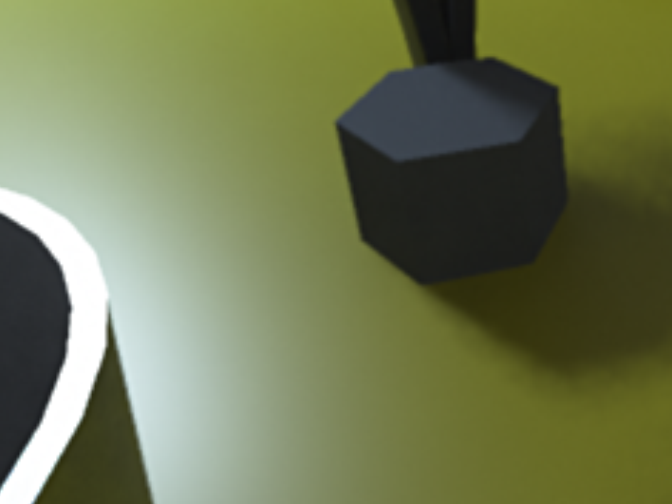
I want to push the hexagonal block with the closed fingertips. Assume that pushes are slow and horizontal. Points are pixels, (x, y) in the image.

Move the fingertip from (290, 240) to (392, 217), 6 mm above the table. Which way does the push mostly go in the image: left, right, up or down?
right

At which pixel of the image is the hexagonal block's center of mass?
(459, 164)

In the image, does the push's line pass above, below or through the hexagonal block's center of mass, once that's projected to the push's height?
Through it

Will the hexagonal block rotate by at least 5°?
No
